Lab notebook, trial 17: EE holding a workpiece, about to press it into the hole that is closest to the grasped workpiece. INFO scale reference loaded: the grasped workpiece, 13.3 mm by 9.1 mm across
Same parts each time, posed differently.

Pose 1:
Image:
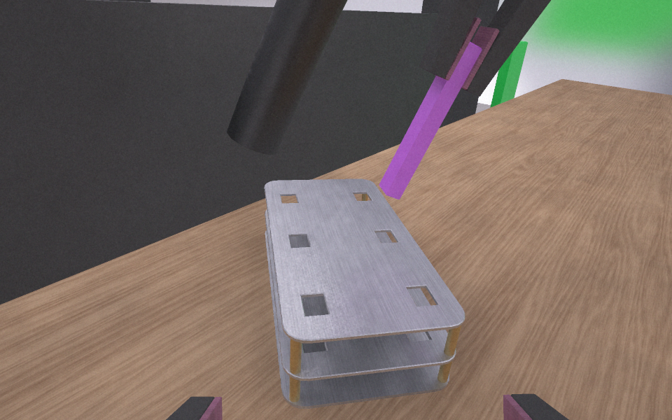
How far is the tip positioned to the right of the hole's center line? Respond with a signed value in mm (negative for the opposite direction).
-2.0

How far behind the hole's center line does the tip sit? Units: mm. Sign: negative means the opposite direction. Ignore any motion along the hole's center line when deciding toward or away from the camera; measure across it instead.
-4.0

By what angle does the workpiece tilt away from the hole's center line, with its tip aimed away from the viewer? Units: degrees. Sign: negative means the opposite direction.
-8

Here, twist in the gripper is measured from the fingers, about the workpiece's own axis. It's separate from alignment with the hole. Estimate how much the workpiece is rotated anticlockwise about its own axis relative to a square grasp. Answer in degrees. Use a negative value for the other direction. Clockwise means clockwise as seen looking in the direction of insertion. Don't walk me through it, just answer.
0

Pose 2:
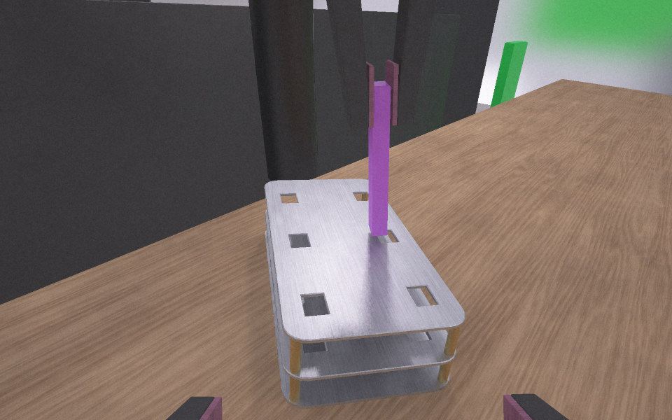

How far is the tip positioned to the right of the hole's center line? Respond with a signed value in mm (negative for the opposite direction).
-5.6

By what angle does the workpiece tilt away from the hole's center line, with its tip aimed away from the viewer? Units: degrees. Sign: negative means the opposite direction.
2

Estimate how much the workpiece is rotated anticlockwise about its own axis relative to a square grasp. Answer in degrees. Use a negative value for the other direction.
-4

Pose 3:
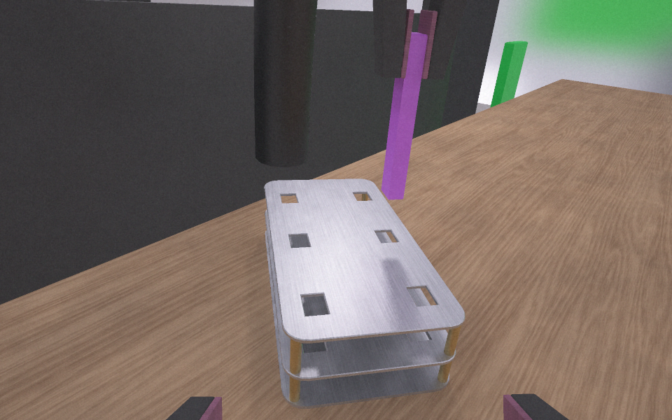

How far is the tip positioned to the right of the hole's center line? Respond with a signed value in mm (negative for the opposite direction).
0.0

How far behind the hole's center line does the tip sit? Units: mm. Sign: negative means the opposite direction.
0.0

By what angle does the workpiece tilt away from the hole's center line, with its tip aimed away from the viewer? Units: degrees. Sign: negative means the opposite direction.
0

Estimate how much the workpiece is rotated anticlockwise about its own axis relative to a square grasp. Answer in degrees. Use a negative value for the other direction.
0

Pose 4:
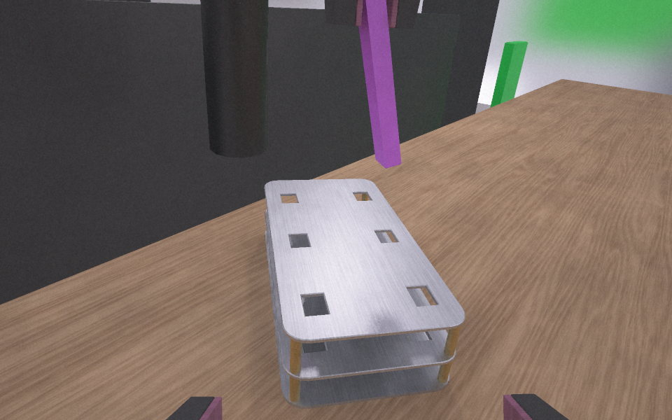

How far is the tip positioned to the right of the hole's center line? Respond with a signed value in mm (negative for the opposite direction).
-4.3

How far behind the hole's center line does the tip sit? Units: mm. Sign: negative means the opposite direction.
-14.3

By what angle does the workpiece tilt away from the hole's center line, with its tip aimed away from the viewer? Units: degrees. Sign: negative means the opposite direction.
5

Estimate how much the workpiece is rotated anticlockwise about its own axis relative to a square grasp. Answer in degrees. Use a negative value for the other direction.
0

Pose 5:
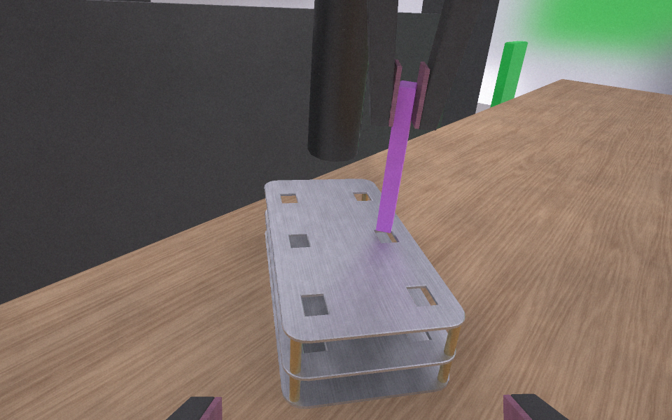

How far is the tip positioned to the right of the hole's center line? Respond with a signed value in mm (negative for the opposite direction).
-1.8

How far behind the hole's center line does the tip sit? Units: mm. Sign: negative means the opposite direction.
4.6

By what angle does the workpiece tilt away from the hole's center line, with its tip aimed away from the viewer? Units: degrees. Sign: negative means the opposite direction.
5

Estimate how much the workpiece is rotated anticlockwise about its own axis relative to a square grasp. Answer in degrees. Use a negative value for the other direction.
-13

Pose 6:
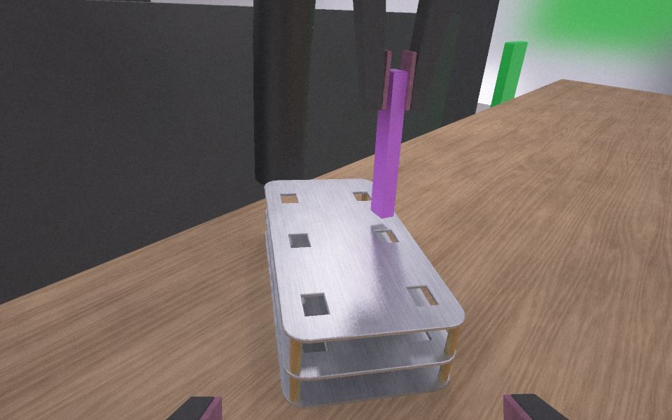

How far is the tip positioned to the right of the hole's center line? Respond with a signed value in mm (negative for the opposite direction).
-4.5

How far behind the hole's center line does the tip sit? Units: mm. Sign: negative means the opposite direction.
15.0

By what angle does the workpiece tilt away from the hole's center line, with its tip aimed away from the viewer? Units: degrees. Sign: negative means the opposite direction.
-2

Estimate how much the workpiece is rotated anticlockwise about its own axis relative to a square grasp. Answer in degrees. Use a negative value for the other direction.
14
